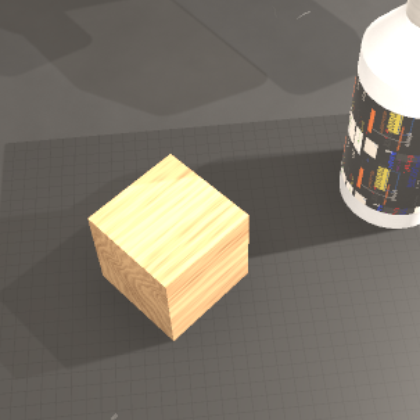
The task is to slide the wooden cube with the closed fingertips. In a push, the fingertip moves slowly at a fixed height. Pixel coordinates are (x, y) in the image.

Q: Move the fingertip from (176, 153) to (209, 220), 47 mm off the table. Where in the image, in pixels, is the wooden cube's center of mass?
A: (172, 247)

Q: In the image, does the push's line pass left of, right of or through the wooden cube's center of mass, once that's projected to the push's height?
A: Right of it

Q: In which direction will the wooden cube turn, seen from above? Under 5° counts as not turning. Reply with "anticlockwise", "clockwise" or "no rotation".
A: clockwise
